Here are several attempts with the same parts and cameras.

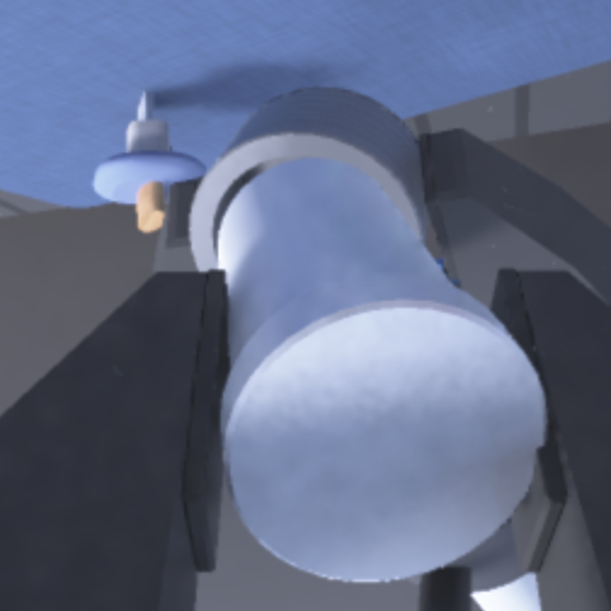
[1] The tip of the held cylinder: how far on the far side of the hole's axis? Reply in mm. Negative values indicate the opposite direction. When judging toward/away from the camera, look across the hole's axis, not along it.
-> -8.7

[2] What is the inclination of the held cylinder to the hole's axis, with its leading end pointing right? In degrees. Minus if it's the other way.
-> -15

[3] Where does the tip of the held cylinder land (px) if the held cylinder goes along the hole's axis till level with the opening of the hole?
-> (325, 199)

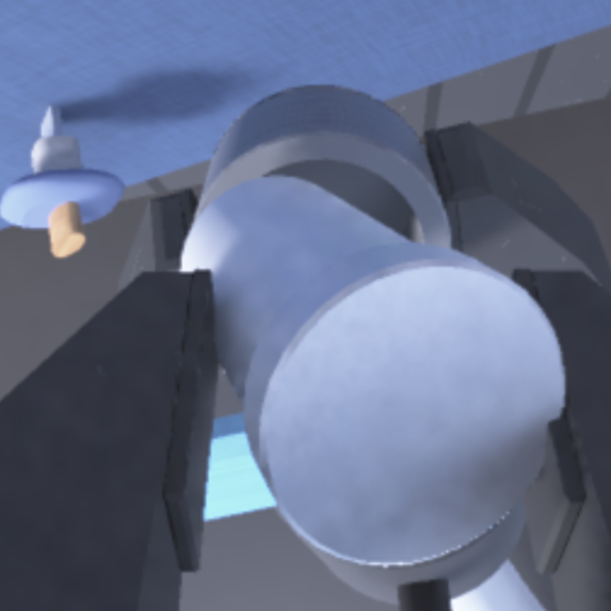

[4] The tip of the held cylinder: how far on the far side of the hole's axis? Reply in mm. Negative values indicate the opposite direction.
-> -1.1

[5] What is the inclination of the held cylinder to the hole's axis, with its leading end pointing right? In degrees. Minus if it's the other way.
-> -17

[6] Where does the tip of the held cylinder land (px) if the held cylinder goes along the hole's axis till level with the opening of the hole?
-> (270, 248)

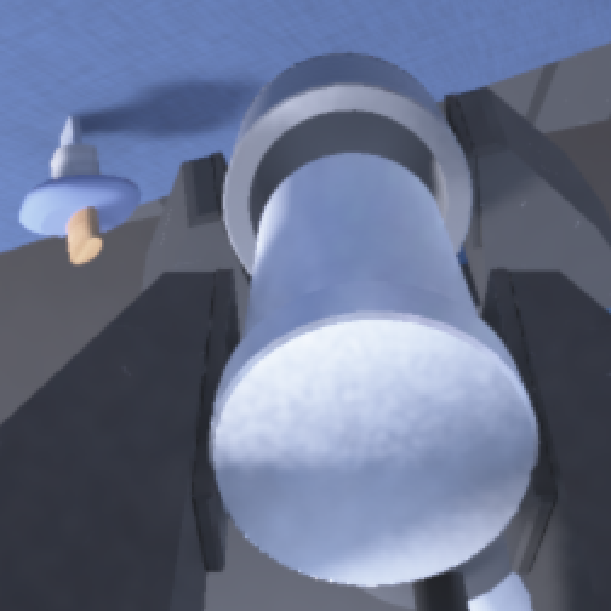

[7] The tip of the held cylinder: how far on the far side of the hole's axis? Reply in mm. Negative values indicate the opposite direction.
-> 0.0

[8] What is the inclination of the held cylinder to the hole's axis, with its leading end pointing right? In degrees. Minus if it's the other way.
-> 0

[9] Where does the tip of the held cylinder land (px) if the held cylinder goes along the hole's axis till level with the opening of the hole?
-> (347, 207)

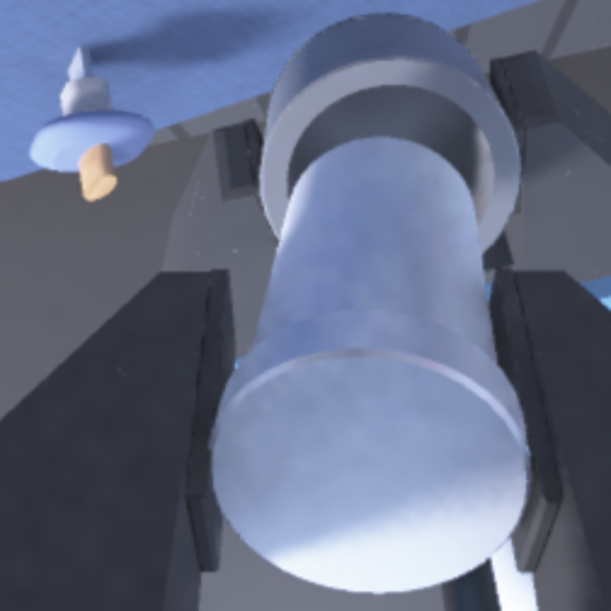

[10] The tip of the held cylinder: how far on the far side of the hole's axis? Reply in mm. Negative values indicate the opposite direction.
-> 0.8

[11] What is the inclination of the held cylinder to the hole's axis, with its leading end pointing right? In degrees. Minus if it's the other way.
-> 5

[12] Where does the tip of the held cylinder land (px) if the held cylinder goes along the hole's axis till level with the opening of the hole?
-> (377, 191)

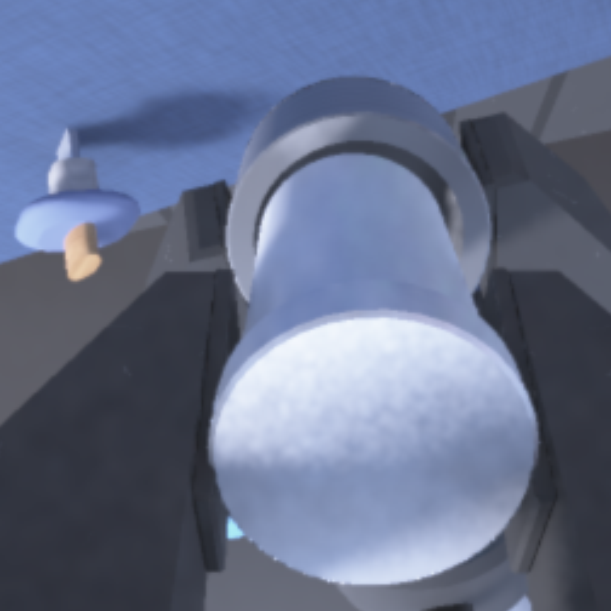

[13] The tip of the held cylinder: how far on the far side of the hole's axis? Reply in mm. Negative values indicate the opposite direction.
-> -2.0

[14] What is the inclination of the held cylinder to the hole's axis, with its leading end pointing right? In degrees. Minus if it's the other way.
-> 0

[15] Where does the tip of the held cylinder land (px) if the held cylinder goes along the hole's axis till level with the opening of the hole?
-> (350, 230)

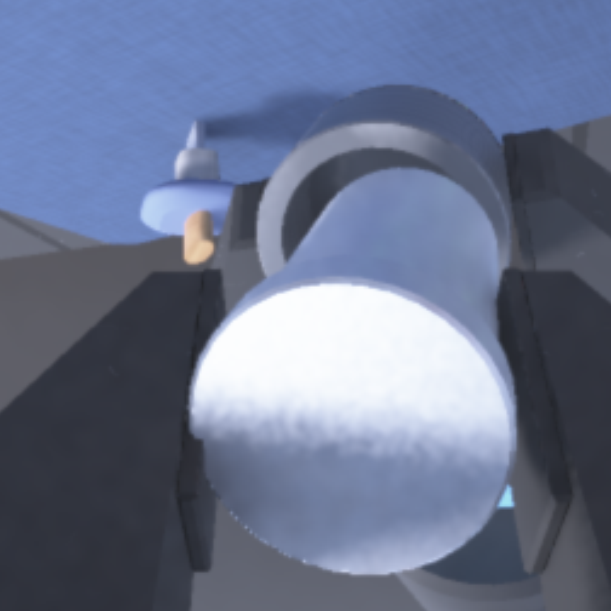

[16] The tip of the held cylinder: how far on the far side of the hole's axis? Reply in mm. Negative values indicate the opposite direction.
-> -2.9

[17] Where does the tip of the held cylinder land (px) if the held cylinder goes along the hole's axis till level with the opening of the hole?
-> (410, 236)

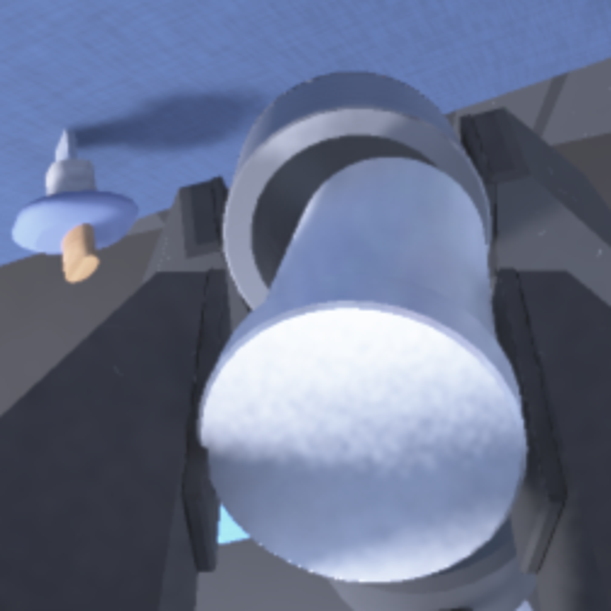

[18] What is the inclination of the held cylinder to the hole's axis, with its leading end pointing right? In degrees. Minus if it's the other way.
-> 8

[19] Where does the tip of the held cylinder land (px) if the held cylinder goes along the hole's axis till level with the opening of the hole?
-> (390, 237)
